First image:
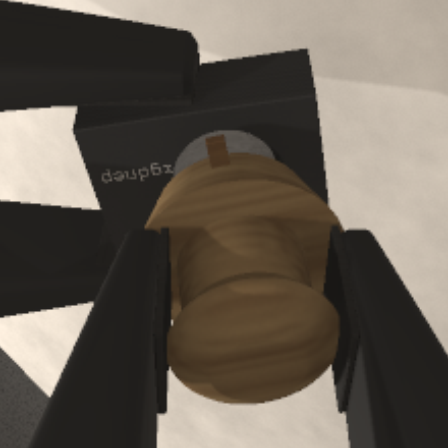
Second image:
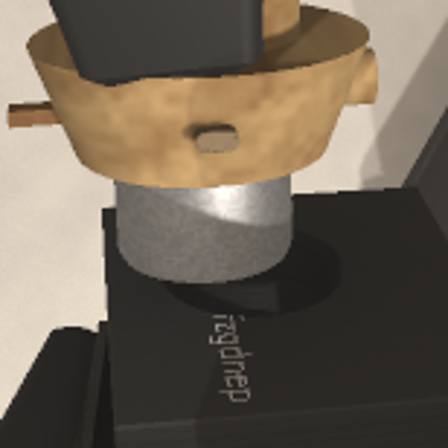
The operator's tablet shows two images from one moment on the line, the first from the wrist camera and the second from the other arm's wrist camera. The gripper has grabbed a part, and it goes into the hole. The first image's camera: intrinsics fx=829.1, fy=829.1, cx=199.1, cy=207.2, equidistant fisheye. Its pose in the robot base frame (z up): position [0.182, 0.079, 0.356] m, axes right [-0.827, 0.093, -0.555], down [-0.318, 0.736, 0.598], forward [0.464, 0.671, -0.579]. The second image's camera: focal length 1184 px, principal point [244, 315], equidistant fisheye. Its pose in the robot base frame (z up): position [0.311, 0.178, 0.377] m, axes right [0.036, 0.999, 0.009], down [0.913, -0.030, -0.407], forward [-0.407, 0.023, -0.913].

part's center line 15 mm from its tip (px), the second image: [200, 118]
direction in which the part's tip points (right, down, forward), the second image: [0.02, 0.89, 0.46]
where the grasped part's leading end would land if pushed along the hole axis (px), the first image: [224, 157]
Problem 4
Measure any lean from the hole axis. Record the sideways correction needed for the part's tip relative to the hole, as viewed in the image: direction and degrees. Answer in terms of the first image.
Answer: Right, 5.4°
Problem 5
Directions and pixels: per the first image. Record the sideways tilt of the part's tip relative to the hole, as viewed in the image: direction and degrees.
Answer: Left, 5.4°
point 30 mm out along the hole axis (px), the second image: [249, 13]
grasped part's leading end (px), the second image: [205, 247]
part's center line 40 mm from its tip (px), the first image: [253, 337]
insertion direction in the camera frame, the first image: [0.01, -0.67, 0.74]
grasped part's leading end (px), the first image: [224, 169]
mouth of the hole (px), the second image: [251, 267]
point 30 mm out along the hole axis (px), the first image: [236, 295]
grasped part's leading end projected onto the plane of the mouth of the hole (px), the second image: [206, 274]
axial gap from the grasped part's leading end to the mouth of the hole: 3.4 mm
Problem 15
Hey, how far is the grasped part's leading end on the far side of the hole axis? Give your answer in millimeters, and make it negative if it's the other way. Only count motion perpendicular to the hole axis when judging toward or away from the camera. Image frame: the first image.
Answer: -5.1
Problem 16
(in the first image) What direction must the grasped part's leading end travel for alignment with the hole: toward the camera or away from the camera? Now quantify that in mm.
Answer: away, 5.1 mm
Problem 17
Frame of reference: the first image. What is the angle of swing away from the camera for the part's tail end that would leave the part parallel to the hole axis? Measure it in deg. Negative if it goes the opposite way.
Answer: 0.5
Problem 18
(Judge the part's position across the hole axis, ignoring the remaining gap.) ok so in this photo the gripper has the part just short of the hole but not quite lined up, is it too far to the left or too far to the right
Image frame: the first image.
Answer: too far to the left
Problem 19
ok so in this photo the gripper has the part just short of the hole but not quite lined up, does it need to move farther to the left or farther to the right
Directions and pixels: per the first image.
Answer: farther to the right
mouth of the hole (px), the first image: [232, 178]
